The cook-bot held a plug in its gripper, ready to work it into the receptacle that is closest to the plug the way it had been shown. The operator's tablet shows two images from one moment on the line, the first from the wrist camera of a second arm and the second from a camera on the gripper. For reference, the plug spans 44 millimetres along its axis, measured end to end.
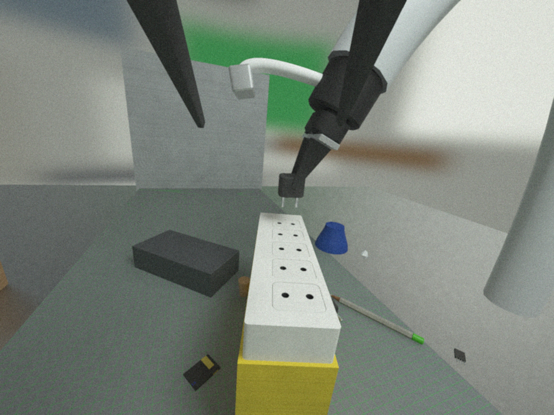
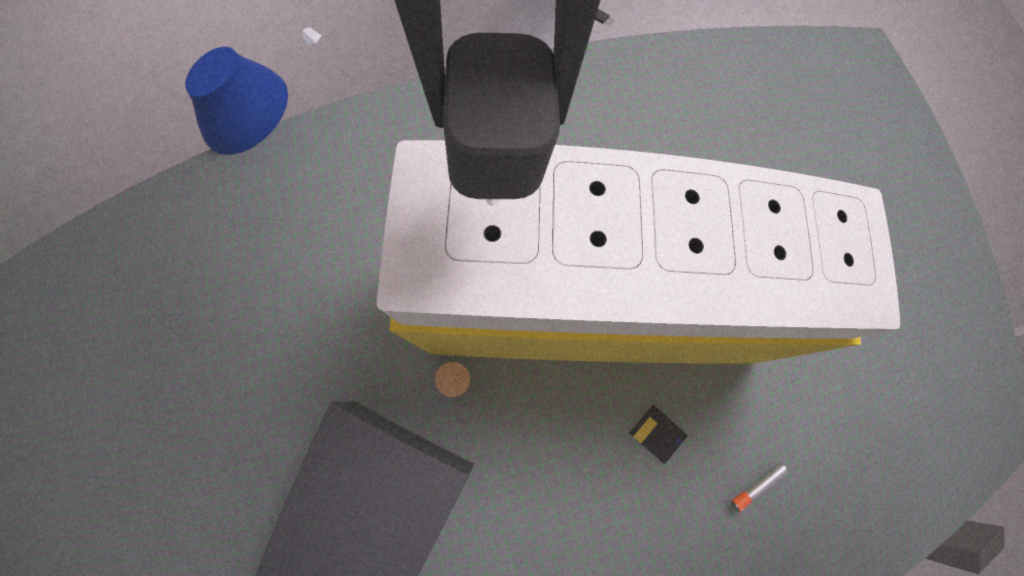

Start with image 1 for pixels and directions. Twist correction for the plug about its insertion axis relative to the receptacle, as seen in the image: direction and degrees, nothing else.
clockwise 4°
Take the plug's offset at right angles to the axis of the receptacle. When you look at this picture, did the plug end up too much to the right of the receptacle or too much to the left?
right
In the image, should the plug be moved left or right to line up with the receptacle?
Left
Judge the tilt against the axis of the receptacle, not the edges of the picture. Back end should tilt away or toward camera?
away
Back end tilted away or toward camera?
toward
